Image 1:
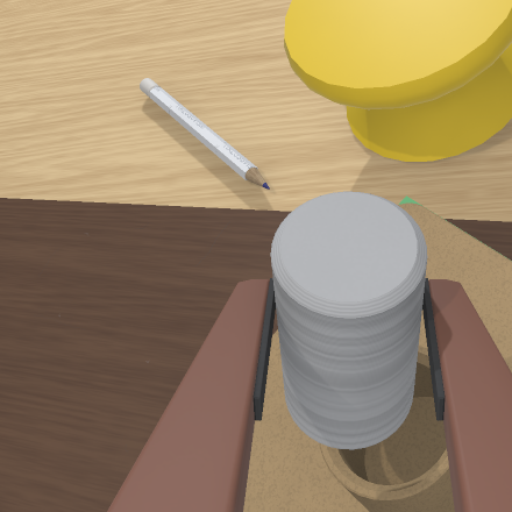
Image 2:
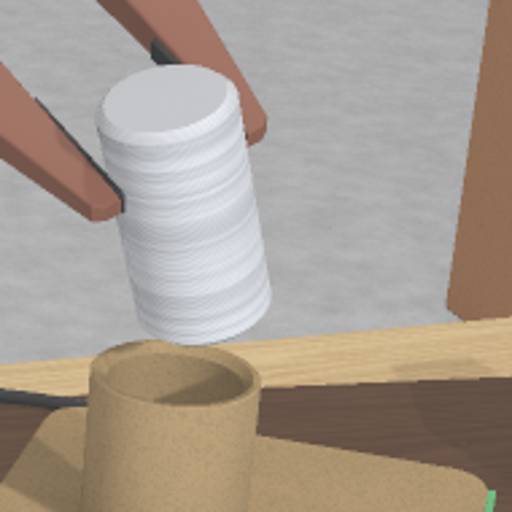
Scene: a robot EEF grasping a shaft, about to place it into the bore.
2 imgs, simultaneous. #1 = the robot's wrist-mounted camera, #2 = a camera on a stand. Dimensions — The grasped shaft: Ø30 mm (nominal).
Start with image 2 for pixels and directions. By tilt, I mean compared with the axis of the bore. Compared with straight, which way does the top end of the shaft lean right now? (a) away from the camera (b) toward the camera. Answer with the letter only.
b

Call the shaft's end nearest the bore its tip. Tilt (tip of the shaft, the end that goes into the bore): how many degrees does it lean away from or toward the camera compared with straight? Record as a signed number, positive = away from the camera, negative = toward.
15°

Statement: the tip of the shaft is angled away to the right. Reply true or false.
true

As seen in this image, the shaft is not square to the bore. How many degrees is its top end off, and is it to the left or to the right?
13 degrees, to the left

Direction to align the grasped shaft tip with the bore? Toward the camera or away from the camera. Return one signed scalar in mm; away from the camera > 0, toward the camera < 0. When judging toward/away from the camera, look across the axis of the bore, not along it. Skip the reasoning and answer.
-2.3
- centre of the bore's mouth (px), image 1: (390, 416)
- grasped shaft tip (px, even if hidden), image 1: (349, 390)
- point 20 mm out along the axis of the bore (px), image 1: (363, 382)
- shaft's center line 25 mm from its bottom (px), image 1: (349, 330)
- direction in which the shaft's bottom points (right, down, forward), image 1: [0.00, 0.75, 0.67]
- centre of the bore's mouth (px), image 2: (176, 372)
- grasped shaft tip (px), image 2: (205, 310)
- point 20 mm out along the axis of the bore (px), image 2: (183, 288)
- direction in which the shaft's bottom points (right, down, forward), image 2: [0.14, 0.75, 0.65]
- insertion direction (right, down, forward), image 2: [-0.10, 0.90, 0.43]
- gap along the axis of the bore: 14.6 mm
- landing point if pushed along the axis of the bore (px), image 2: (199, 370)
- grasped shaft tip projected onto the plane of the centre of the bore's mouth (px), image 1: (369, 414)
